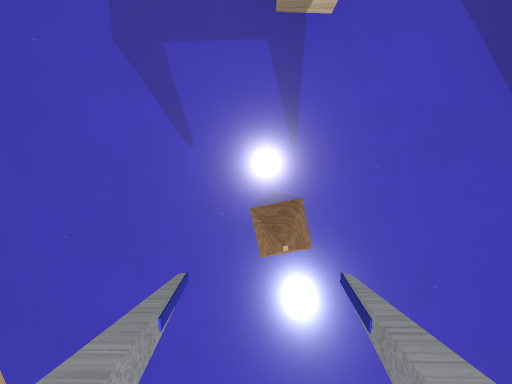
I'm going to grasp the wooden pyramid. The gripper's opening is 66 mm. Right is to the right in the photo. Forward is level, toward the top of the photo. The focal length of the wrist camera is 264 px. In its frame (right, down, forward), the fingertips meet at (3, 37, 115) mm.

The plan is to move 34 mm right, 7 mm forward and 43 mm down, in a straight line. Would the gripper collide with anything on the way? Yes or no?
No

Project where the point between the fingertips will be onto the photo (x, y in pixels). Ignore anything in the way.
(321, 231)

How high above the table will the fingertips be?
43 mm

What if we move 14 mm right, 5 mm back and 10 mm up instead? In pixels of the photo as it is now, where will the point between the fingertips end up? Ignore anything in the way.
(299, 300)

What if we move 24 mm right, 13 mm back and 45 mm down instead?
(302, 261)

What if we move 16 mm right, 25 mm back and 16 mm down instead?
(294, 307)

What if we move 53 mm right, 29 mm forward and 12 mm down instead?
(381, 206)
